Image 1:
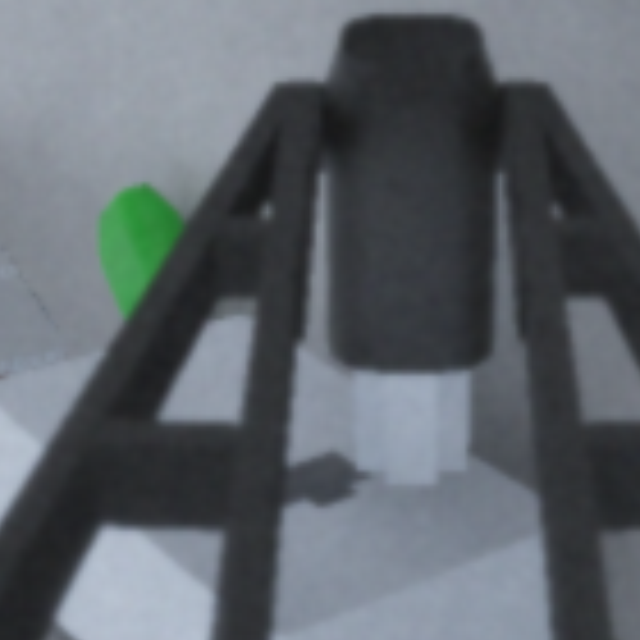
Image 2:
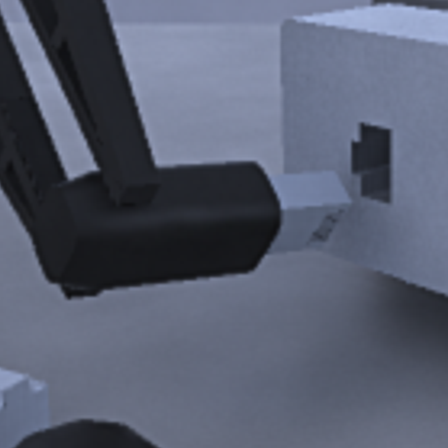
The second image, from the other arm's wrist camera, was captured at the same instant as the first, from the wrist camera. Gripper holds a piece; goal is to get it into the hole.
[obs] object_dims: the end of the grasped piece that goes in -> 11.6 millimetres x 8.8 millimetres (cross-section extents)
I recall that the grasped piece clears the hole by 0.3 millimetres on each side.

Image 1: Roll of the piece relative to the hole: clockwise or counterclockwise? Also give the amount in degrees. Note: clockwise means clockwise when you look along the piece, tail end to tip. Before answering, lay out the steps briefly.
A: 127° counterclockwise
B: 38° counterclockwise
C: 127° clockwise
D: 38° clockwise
Across its tip, its midline runs from [356, 453] to [466, 453]
Matched to the hole, that would run from [367, 474] to [453, 433]
So it's rolled about 38° clockwise
Final answer: D

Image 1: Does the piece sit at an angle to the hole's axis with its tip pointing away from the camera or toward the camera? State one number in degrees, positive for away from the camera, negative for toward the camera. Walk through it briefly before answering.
If it were straight, the piece would be seen about 60° from end-on
It's seen about 53° from end-on
Its tail end leans 60 - 53 = 7° toward the camera, so its tip points away from the camera
Final answer: 7

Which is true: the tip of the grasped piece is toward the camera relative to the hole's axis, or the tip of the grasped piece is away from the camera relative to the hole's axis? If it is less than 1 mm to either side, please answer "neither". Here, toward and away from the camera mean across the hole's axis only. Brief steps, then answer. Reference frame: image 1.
Image 1: tip at [411, 454], hole at [308, 478]
Image 2: tip at [329, 209], hole at [375, 163]
Let g be the gap along the axis, d the offset away from image 1's camera, and s the offset to the right in image 1
s ≈ 10.9 mm
In image 1 it looks 2.8 mm out along the axis: 0.86 g + 0.51 d - 0.02 s = 2.8
In image 2 it looks 5.5 mm across the axis (down is positive): 0.84 d + 0.54 s = 5.5
Solving: g = 3.8 mm, d = -0.5 mm
Final answer: neither

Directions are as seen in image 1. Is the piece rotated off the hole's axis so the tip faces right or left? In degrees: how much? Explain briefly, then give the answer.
Tip at [411, 454]
30 mm back along its center line: [411, 210]
If it were straight, that would be at [421, 193]
The difference has a component of 10.9 px left
At about 10.09 px/mm, that's 10.9 / 10.09 = 1.1 mm
Its tail end leans asin(1.1 / 30) = 2° that way, so its tip points right
Final answer: right, 2°
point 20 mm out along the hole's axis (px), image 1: [311, 311]
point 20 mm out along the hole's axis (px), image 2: [277, 187]
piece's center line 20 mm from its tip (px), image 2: [224, 219]
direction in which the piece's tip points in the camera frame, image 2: [0.82, -0.03, 0.57]
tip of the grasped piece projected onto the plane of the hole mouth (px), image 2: [346, 205]
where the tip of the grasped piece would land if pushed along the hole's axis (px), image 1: [410, 483]

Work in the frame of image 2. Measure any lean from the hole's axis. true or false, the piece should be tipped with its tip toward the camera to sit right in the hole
false

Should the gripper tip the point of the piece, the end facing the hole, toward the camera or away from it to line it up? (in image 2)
Away from it
